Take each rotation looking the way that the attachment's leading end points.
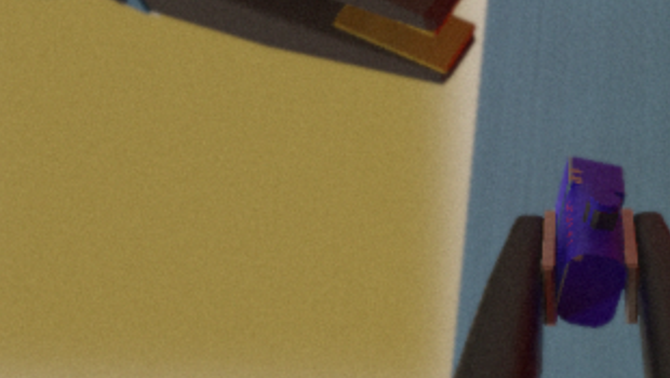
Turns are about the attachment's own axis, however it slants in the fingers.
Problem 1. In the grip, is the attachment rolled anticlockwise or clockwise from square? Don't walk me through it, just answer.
Clockwise
